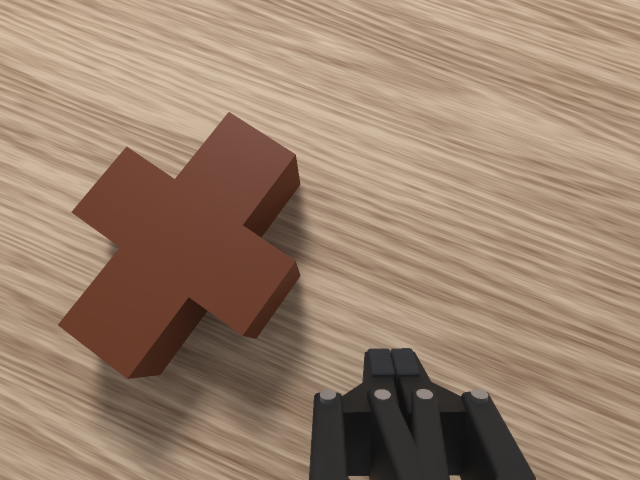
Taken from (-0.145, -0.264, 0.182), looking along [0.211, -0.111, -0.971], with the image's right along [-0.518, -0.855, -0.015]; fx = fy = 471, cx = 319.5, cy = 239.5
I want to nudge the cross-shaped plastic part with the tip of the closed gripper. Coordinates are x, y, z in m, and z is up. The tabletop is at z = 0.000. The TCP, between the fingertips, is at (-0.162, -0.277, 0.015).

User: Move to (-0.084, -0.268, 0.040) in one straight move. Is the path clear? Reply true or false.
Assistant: false
